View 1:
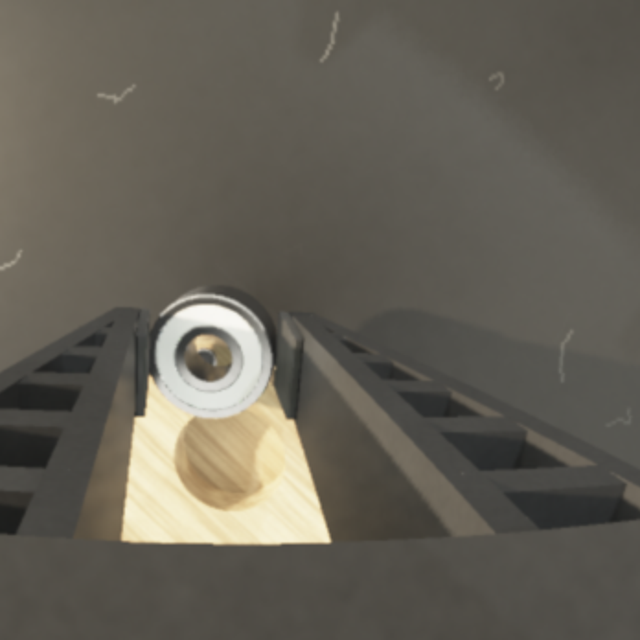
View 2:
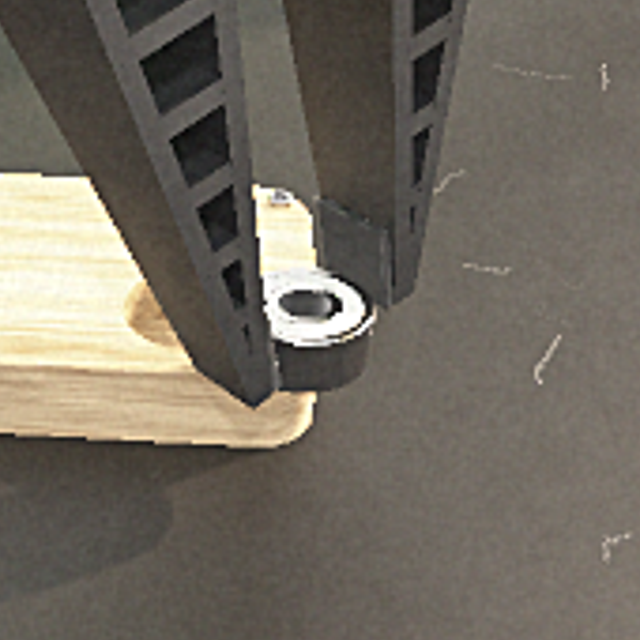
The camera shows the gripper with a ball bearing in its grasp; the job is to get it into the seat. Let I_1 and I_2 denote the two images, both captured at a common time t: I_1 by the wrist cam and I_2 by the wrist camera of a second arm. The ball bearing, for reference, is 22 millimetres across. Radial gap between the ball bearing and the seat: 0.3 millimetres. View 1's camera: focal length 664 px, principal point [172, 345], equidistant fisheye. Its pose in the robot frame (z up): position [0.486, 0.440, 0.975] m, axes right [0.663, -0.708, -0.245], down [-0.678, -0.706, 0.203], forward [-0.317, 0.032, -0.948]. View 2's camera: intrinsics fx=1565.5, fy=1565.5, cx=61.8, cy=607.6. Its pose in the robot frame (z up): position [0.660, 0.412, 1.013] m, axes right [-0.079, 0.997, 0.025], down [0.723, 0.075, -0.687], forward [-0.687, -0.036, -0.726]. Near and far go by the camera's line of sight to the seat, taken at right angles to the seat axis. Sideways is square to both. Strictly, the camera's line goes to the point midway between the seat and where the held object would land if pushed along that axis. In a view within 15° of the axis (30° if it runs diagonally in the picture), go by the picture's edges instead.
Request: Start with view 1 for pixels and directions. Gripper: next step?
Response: Tilt the ball bearing's rear end 4 deg toward the camera, pivoting on its leading end. Move the ball bearing 13.1 mm right and 20.9 mm away from the camera. Then push it straight in.
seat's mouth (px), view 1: [228, 460]
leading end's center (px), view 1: [218, 344]
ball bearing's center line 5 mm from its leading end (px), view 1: [213, 351]
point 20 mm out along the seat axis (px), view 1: [209, 502]
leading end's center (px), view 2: [299, 353]
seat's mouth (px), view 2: [187, 310]
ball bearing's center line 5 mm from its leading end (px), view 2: [302, 327]
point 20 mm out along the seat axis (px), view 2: [198, 208]
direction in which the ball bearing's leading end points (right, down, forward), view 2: [0.01, 0.73, 0.69]
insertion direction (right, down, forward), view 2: [-0.03, 0.69, 0.73]
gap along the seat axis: 5.1 mm
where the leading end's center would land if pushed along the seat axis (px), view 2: [295, 378]
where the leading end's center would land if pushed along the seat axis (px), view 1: [223, 338]

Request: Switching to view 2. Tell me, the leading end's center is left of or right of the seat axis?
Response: right
